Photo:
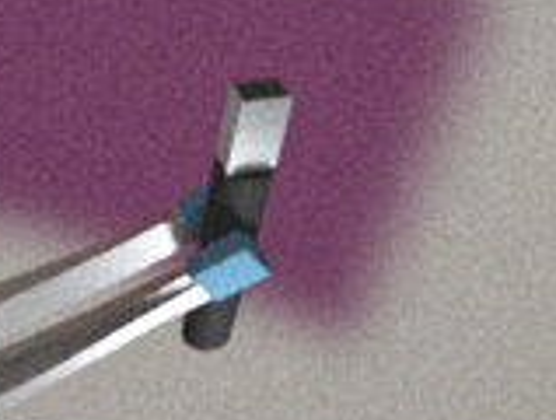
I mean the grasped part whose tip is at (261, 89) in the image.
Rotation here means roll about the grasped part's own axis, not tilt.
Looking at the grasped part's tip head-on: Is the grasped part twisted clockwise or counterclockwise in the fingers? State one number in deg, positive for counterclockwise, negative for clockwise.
13
